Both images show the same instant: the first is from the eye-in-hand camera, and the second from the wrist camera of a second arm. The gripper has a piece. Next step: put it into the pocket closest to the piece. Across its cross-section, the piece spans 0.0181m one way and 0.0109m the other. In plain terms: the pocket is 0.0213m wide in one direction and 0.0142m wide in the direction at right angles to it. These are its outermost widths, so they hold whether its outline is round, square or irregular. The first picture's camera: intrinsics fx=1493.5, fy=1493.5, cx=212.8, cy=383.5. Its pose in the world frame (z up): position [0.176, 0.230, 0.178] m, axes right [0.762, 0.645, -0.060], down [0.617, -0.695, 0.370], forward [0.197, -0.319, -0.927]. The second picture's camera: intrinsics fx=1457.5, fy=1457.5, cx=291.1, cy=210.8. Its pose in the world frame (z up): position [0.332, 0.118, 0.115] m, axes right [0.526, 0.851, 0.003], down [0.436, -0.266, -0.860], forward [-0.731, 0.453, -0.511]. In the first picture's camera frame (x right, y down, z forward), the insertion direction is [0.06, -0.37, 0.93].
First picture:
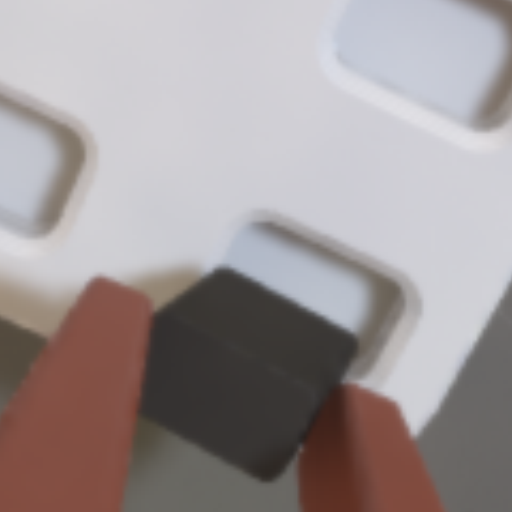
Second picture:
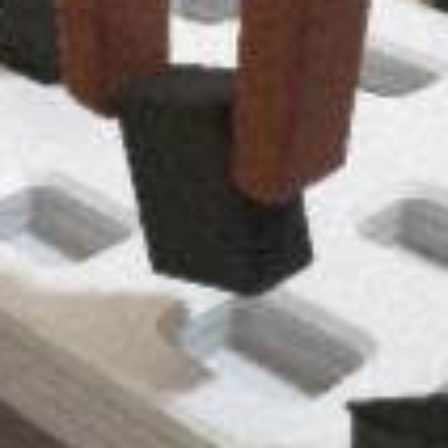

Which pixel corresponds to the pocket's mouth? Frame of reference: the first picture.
(304, 308)
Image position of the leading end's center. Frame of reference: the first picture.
(269, 341)
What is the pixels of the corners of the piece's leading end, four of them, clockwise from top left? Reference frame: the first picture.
(217, 259), (365, 338), (320, 423), (176, 345)
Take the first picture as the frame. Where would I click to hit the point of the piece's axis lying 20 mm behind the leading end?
(220, 391)
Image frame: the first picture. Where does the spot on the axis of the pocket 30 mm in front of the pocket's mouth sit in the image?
(303, 410)
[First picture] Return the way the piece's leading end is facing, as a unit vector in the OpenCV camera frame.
[0.27, -0.26, 0.93]
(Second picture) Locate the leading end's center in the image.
(232, 267)
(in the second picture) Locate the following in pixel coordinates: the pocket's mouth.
(266, 335)
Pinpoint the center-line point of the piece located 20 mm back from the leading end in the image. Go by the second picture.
(198, 100)
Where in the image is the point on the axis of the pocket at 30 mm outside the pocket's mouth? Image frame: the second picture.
(264, 104)
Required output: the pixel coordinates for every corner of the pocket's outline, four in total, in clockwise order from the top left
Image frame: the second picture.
(159, 325), (243, 277), (375, 346), (291, 402)
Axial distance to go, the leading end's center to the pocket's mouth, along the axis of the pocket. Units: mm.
9 mm
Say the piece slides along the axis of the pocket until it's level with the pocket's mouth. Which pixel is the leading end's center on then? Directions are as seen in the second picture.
(233, 333)
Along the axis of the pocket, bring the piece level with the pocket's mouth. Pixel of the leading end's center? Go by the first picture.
(271, 314)
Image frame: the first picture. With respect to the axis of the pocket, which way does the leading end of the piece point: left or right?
Right
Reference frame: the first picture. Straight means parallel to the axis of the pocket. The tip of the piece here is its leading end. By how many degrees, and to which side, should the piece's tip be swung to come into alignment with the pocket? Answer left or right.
12 degrees, left
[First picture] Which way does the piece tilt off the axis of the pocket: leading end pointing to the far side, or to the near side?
Far side
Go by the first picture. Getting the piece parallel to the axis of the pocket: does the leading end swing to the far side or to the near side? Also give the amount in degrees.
Near side, 6°
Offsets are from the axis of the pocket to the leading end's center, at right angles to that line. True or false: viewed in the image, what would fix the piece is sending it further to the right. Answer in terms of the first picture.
True
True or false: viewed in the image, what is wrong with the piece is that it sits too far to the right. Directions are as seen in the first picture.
False
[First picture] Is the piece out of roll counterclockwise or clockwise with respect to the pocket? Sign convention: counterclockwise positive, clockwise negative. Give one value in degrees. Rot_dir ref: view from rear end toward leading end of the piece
1
